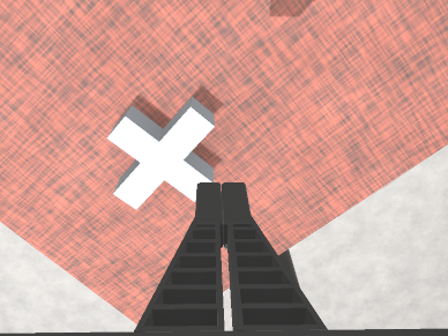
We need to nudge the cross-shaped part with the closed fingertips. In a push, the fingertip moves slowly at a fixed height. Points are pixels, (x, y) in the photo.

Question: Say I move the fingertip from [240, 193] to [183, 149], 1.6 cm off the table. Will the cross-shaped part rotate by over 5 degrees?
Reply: Yes.
